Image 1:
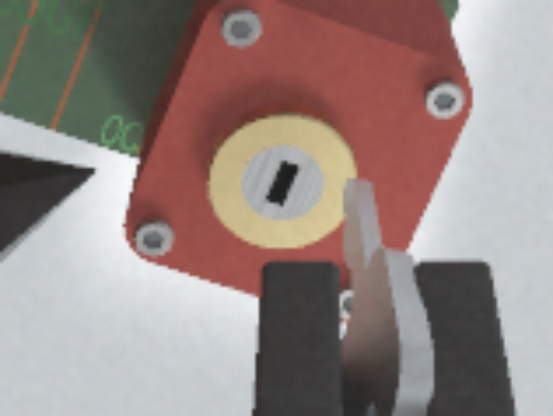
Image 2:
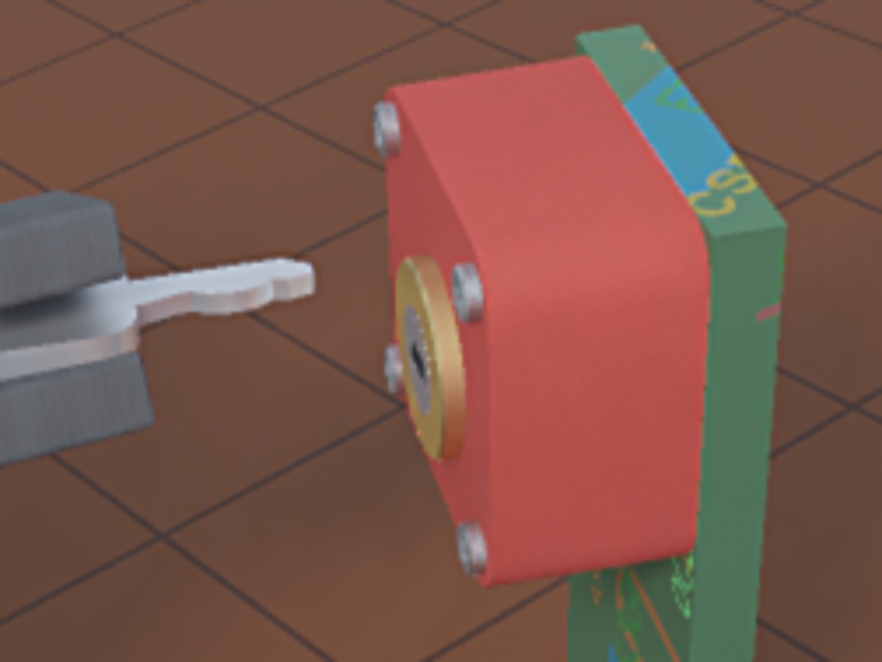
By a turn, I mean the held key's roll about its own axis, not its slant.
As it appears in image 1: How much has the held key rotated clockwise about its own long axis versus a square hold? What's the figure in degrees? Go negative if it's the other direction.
17
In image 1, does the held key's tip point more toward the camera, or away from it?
Away
